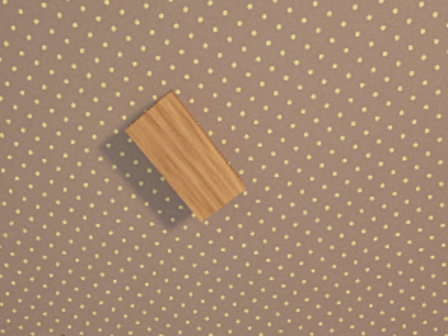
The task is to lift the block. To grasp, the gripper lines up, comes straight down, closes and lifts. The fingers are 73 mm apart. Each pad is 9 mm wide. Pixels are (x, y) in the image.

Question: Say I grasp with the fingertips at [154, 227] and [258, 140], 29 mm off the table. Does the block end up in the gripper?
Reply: No
